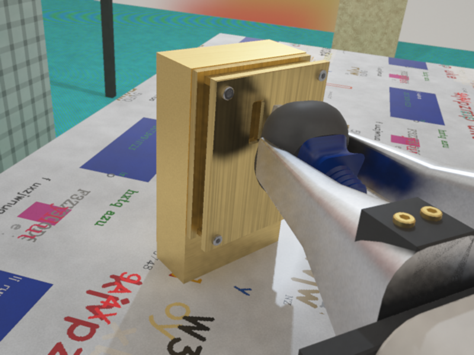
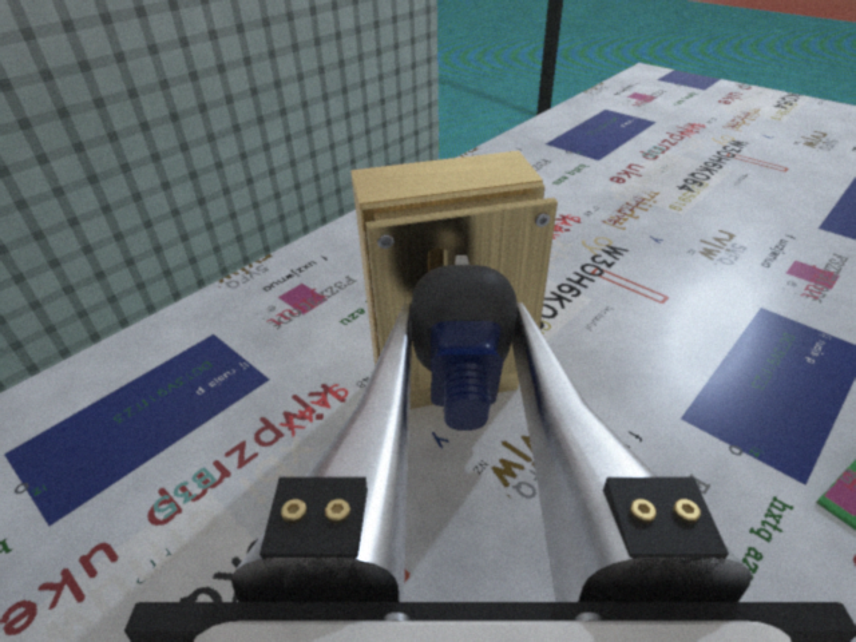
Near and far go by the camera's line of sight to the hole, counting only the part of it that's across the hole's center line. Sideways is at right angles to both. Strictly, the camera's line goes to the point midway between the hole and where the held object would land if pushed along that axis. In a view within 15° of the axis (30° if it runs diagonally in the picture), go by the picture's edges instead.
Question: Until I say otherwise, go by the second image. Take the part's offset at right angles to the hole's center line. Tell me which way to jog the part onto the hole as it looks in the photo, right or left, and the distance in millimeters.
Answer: Left, 7.5 millimeters
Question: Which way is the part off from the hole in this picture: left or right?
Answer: right
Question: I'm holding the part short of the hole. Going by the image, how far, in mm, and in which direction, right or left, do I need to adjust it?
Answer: 7.5 mm, left
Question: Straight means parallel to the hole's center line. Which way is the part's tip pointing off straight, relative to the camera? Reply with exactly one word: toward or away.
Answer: toward
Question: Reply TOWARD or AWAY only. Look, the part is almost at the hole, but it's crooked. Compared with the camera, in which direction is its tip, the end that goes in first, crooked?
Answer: TOWARD
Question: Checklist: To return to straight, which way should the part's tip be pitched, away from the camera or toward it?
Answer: The tip should be pitched 8.2° away from the camera.
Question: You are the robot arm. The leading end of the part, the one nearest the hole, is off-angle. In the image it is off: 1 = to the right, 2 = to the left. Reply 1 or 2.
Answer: 1
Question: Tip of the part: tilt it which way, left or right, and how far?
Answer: 15.8° to the left
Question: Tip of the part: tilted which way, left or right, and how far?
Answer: 15.8° to the right
